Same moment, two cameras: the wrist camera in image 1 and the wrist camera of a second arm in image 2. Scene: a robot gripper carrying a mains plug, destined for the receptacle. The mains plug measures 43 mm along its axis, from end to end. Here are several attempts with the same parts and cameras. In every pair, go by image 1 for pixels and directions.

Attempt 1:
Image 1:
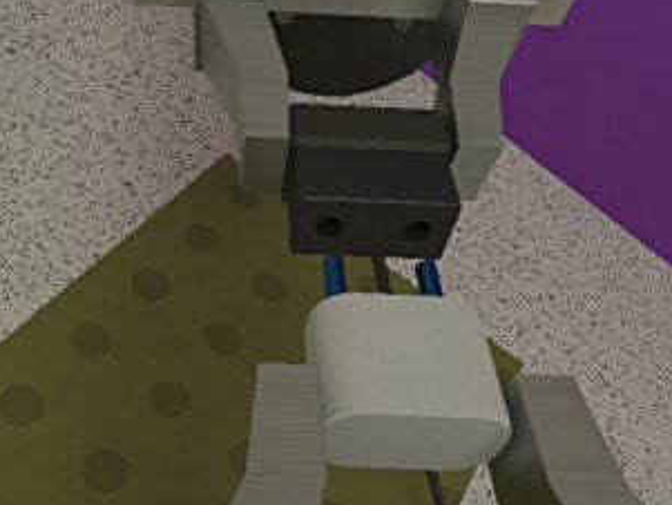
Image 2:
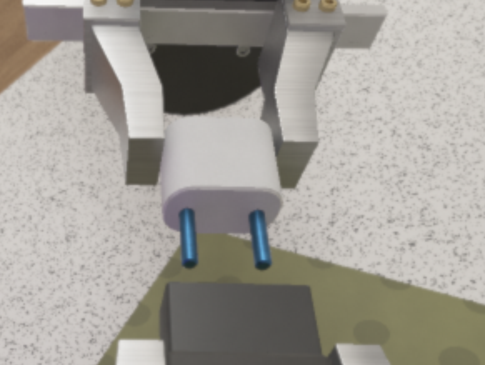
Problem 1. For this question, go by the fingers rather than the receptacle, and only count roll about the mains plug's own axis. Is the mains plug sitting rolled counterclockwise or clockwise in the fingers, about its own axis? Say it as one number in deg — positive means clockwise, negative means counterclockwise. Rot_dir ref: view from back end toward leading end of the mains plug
0
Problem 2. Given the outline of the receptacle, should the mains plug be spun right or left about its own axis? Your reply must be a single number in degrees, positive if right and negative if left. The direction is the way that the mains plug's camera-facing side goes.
0
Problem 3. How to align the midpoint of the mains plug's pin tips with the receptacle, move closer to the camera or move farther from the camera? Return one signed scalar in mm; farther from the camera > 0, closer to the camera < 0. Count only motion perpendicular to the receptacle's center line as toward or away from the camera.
0.0
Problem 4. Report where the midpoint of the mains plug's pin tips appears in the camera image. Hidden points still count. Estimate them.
[378, 263]
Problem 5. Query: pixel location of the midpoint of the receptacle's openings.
[373, 230]
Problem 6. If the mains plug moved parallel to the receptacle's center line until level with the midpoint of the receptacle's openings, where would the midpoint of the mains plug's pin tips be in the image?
[373, 230]

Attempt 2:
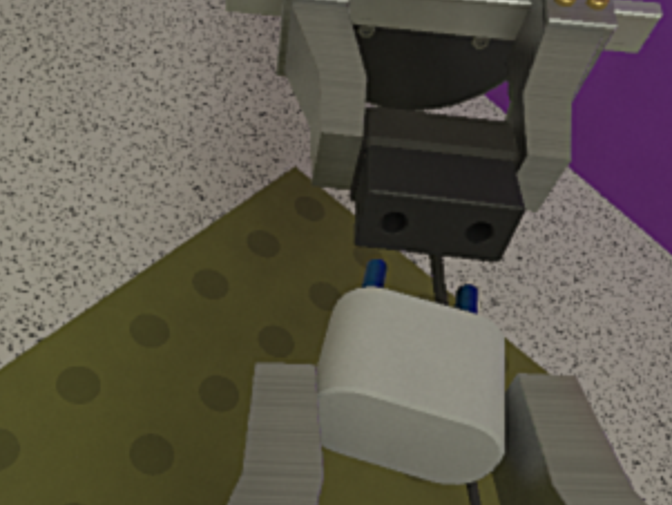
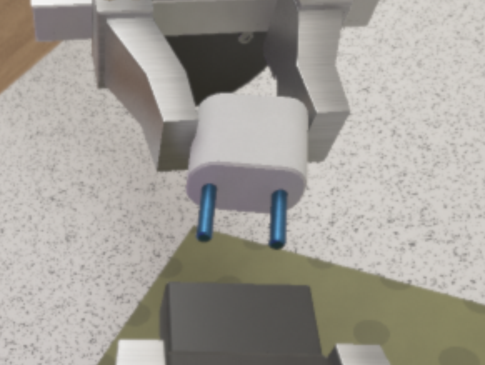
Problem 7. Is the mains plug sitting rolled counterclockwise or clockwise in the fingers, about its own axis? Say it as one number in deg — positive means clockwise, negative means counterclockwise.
4
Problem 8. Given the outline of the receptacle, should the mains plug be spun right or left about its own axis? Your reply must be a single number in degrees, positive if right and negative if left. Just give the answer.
-4
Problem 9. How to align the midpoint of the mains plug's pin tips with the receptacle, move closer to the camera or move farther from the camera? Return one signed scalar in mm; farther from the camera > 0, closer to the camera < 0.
1.6
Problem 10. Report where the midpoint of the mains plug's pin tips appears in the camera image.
[421, 278]
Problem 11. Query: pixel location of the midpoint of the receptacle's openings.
[436, 228]
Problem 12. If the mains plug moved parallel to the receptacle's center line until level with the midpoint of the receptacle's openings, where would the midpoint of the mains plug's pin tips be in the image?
[417, 225]

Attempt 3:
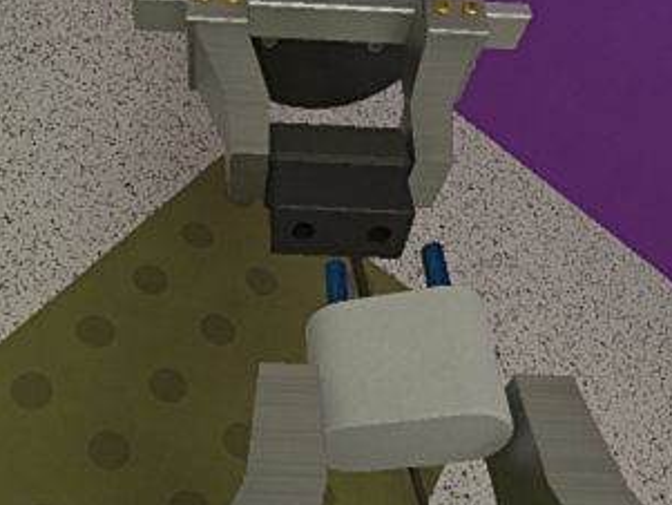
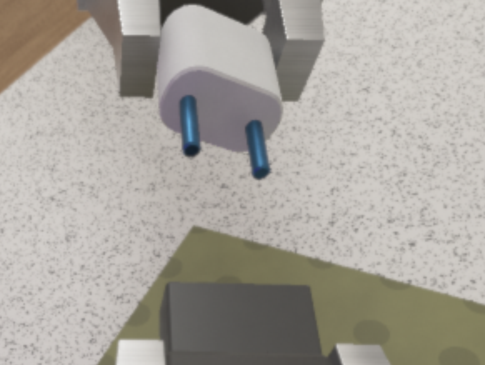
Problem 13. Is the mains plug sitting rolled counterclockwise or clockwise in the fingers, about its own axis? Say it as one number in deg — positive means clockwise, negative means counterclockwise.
-18
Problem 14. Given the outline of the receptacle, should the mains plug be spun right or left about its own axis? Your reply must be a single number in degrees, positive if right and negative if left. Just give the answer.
18
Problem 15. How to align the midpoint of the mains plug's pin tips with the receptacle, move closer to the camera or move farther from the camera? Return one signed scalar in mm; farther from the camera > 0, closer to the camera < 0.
15.3
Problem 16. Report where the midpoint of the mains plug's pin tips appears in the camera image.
[382, 256]
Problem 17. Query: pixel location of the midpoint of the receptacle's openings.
[340, 234]
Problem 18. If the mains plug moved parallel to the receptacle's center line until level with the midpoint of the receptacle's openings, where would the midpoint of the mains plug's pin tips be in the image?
[367, 175]

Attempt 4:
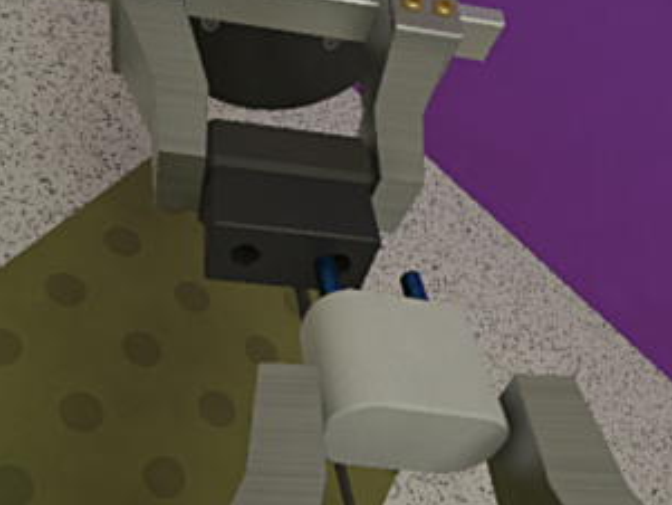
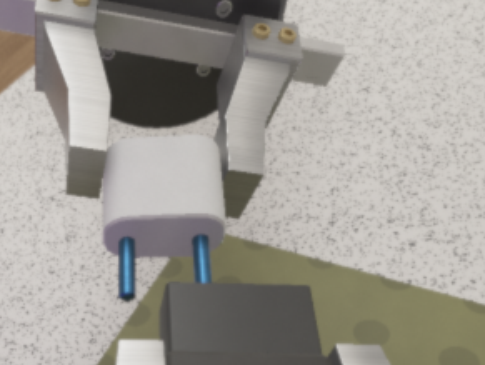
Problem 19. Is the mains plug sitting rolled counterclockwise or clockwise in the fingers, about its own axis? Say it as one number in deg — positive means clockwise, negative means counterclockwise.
11
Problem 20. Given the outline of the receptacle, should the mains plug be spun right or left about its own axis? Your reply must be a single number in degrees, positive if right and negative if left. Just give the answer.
-5
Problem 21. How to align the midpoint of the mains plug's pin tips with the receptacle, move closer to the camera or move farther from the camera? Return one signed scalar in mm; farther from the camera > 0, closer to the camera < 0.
-6.3
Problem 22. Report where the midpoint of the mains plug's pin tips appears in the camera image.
[367, 269]
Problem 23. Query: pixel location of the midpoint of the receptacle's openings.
[290, 261]
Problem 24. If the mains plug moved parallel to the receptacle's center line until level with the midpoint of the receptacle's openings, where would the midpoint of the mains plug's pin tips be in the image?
[367, 268]

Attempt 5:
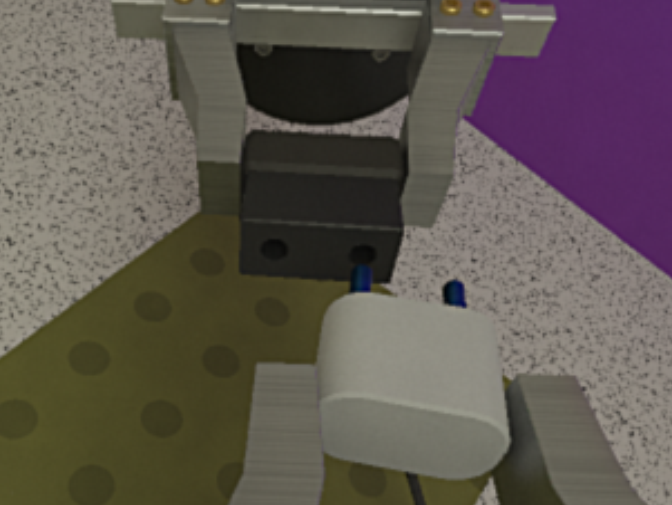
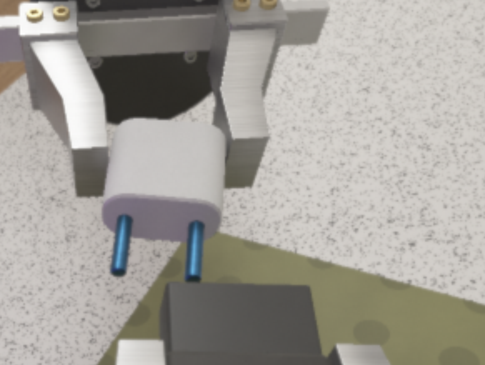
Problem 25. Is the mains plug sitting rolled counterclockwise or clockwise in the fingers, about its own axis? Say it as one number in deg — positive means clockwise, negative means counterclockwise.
1
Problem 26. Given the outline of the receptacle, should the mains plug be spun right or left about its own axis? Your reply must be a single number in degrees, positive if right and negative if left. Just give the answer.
-2
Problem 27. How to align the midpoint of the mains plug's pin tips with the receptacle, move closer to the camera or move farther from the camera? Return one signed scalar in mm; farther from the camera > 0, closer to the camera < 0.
-4.2
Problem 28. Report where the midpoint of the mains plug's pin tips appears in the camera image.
[407, 279]
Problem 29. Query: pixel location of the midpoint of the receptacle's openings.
[318, 253]
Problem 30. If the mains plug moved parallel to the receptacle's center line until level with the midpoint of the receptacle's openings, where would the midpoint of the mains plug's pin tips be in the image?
[404, 260]
